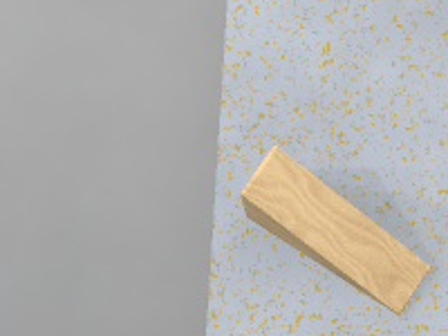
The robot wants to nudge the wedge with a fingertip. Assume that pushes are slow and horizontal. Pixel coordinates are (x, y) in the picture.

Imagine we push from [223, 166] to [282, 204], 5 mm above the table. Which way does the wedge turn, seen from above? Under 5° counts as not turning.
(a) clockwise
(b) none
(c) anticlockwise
b
